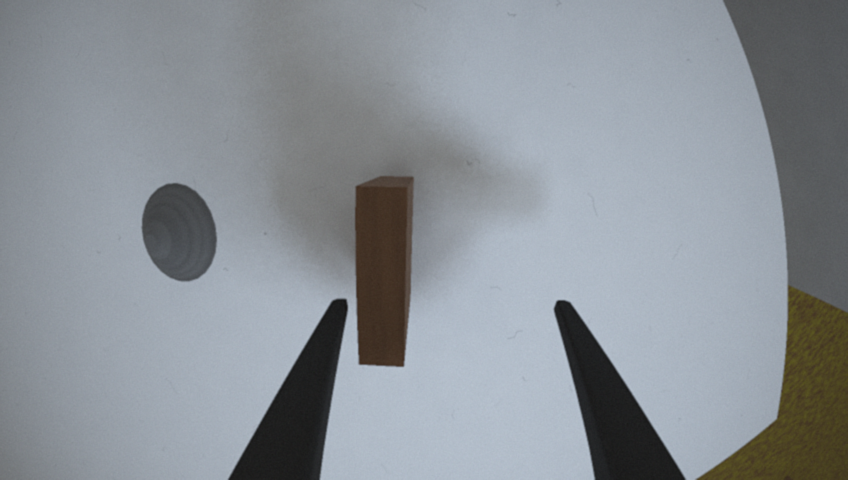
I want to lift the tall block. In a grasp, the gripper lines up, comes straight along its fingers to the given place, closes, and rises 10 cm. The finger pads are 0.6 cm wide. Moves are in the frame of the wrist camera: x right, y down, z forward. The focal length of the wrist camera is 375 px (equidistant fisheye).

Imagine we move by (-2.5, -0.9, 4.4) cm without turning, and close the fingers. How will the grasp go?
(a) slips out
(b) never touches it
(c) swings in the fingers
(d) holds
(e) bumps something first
d

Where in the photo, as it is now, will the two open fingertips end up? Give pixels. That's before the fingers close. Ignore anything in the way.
(312, 264) and (466, 267)

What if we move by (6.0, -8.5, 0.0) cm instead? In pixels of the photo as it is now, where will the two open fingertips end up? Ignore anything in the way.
(527, 53) and (680, 80)

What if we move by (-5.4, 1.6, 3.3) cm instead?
(245, 321) and (395, 330)

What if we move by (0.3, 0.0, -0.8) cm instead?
(350, 307) and (571, 307)

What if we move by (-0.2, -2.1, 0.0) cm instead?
(341, 238) and (551, 241)
